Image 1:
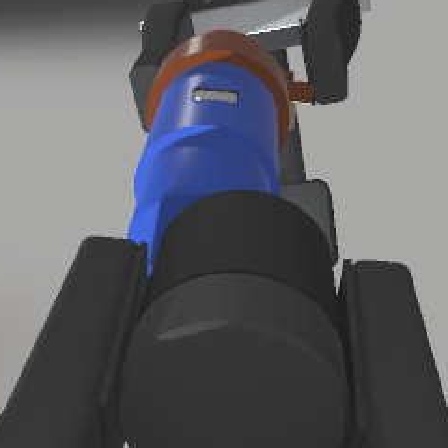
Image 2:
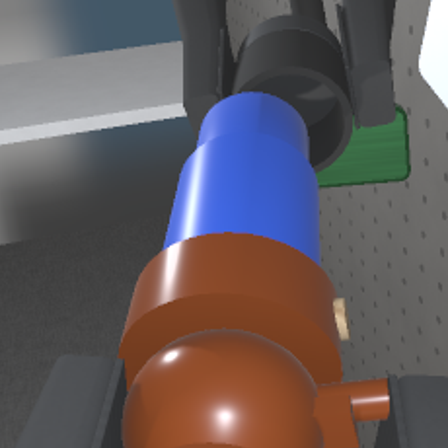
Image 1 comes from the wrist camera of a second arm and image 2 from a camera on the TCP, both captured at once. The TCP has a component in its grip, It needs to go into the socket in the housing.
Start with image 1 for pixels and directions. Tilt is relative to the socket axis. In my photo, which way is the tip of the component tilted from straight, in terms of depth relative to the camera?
Away from the camera

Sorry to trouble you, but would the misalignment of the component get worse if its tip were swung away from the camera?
Yes

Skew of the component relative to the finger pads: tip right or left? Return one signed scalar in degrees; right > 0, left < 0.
1

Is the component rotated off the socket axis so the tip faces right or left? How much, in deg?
Right, 1 degree

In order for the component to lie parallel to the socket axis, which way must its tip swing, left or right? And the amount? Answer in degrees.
Left, 1 degree
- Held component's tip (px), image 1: (197, 252)
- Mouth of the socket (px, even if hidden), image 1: (244, 267)
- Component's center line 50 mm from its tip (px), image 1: (217, 124)
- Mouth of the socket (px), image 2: (290, 125)
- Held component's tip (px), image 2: (254, 138)
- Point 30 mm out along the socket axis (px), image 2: (289, 202)
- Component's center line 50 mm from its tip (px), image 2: (237, 299)
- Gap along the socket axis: 3.6 mm
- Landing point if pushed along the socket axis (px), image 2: (254, 130)
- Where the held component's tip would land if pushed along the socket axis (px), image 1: (194, 265)
